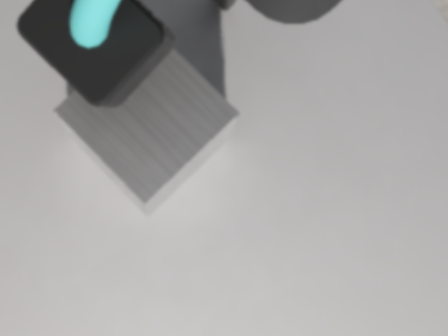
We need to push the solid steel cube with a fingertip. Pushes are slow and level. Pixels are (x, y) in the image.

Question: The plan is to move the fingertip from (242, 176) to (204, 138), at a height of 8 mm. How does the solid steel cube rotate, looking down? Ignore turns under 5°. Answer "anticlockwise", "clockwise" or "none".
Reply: anticlockwise
